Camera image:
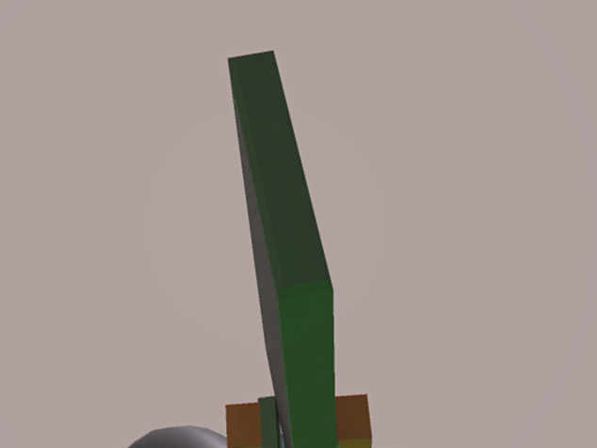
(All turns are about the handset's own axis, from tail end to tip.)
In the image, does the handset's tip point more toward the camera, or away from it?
Toward
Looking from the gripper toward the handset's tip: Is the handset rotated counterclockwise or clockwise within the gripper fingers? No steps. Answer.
Clockwise
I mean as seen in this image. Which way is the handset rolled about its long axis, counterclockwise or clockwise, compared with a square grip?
Counterclockwise
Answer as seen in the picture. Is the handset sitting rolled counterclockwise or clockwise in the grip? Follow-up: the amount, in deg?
Counterclockwise, 7°
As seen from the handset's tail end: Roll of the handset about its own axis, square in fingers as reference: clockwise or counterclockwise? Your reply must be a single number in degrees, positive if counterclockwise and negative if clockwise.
-7
